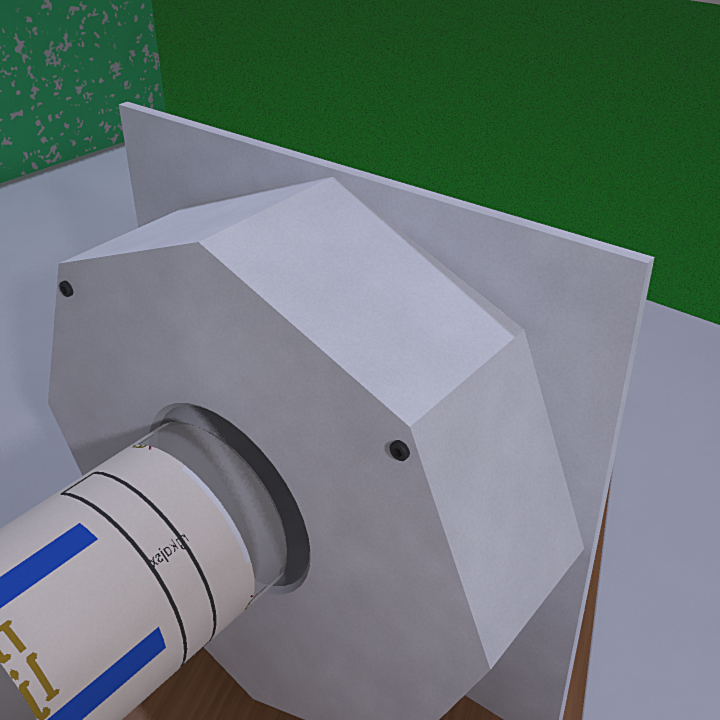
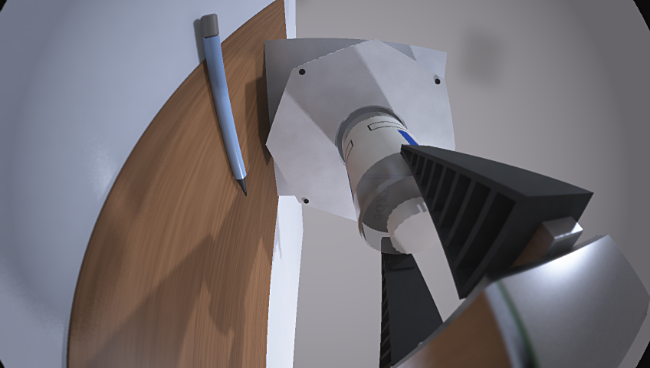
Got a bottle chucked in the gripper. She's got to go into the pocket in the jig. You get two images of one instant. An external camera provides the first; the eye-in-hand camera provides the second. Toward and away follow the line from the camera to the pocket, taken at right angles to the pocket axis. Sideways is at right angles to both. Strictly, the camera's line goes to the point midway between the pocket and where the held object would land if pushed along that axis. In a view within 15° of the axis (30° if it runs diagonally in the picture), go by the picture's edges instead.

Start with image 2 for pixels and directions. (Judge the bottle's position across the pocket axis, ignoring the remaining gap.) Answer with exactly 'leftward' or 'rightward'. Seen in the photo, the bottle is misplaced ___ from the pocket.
rightward
